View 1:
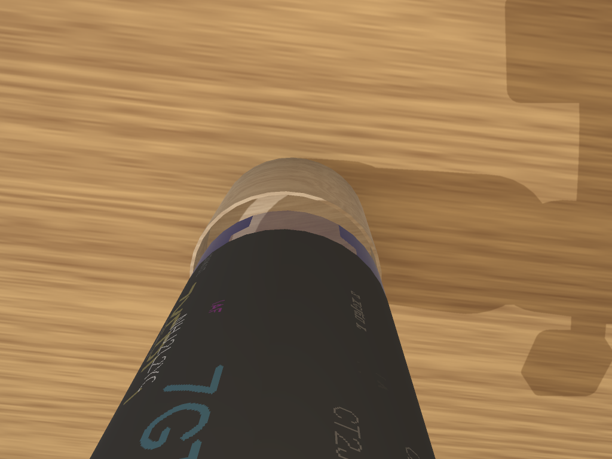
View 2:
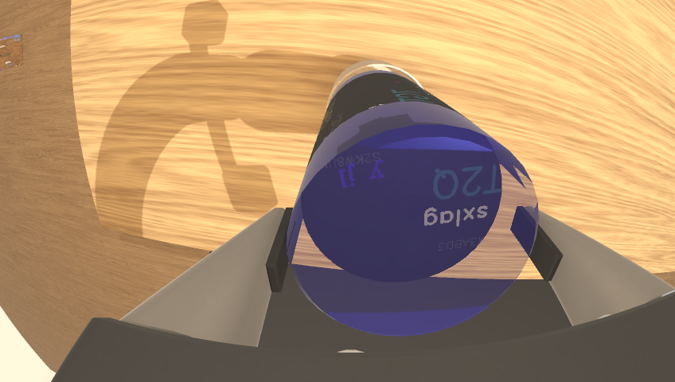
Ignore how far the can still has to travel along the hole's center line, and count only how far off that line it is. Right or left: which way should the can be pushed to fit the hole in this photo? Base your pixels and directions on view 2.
It should be pushed to the right.

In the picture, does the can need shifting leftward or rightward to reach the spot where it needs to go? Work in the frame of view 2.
It needs shifting rightward.
